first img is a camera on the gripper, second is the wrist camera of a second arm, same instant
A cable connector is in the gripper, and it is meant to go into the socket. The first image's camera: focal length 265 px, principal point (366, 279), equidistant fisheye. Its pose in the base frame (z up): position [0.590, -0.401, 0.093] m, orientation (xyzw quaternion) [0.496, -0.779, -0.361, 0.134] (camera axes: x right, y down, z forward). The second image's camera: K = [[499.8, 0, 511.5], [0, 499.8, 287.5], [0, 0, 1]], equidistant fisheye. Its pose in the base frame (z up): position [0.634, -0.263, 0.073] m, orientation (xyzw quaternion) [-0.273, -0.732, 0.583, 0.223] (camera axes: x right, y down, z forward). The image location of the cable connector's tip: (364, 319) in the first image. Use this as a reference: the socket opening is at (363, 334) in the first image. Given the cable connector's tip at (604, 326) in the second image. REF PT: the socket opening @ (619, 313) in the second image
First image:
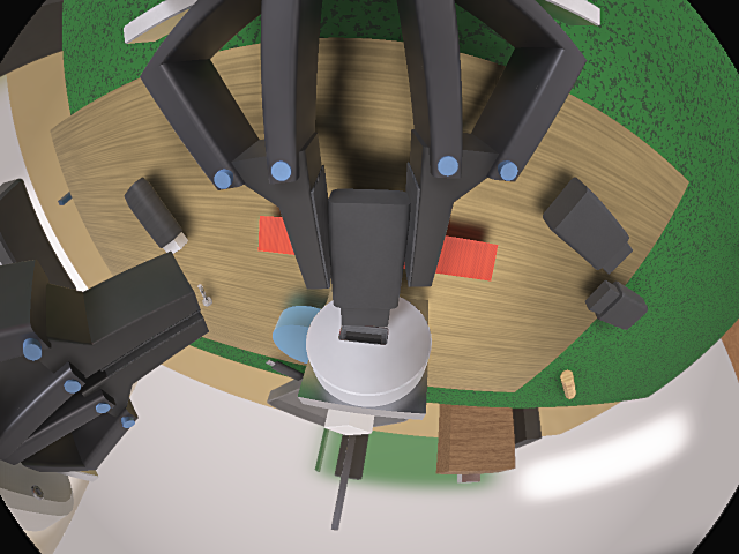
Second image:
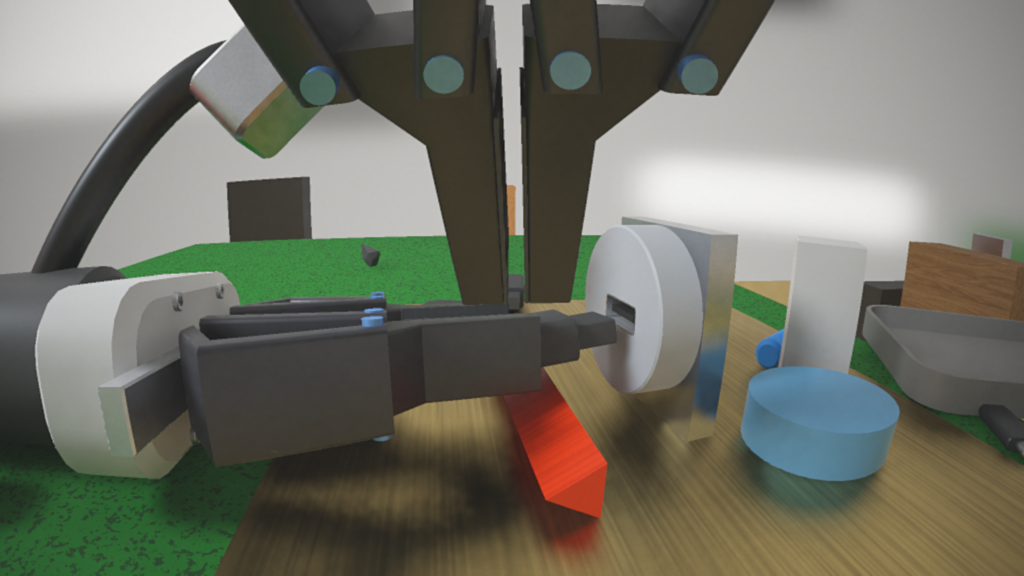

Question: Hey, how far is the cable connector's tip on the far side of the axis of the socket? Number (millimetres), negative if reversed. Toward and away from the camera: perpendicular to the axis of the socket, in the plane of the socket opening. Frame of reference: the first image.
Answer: +3.5
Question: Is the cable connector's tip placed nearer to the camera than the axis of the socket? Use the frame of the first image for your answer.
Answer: no
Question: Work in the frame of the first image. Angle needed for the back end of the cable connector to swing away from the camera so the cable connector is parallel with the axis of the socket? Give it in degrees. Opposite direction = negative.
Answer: -5.8
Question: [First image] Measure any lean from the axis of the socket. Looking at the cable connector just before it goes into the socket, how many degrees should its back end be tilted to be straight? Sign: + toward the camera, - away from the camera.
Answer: +5.8°
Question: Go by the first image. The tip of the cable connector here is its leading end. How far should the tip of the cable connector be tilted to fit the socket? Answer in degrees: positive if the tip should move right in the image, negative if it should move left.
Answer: +3.9°
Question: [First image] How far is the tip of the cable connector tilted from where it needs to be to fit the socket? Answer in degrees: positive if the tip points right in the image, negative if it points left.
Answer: -3.9°
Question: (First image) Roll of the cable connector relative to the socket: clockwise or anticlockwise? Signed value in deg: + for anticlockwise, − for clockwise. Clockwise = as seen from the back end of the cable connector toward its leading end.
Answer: +8.4
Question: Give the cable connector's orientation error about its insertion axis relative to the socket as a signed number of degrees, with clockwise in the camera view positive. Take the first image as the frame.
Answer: -8.4°
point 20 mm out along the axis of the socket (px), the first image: (361, 302)
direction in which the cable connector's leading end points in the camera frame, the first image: [-0.03, 0.78, 0.62]
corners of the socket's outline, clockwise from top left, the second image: (607, 293), (635, 309), (633, 335), (606, 317)
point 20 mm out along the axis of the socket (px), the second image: (557, 318)
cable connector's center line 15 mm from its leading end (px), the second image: (557, 334)
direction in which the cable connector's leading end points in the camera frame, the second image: [0.97, -0.15, 0.18]
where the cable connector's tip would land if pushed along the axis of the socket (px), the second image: (619, 324)
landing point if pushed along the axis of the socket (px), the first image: (365, 326)
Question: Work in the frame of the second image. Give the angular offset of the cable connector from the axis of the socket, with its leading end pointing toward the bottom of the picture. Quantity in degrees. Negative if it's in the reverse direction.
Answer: -5.4
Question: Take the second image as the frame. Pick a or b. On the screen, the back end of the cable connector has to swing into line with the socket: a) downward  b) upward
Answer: b
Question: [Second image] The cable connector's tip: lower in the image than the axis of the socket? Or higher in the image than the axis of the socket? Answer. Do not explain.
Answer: lower
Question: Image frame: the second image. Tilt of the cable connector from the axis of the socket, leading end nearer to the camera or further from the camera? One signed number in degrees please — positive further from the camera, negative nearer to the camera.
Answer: -4.5
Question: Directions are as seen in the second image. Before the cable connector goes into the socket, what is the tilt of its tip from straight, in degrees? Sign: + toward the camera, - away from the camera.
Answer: +4.5°
